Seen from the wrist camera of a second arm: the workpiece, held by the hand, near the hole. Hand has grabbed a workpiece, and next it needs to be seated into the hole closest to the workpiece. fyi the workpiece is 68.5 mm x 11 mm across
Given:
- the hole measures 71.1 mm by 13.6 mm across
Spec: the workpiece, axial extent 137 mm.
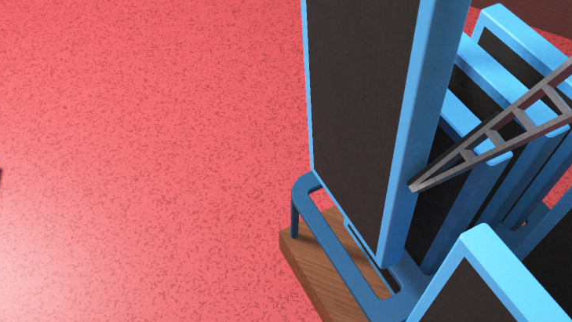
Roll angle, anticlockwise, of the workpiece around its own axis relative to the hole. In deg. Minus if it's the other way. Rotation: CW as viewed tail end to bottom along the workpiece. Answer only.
-1.1
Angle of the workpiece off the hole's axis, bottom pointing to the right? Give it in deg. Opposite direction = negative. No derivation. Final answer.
4.5
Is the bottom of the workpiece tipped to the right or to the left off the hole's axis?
right
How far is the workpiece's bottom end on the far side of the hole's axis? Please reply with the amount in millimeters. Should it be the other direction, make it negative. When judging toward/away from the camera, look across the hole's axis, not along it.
6
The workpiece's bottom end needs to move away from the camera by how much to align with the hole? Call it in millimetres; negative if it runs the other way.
-6
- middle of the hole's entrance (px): (352, 236)
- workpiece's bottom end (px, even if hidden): (352, 210)
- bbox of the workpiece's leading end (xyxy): [310, 160, 399, 269]
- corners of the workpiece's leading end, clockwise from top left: (310, 168), (327, 160), (399, 260), (381, 269)
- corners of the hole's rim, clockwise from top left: (306, 191), (328, 181), (404, 288), (381, 301)
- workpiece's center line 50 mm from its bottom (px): (357, 142)
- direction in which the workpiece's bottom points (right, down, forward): [0.07, 0.53, 0.84]
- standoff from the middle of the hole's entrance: 14 mm
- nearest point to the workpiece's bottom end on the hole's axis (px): (356, 222)
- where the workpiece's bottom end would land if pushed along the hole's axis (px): (349, 225)
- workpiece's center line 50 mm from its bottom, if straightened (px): (367, 143)
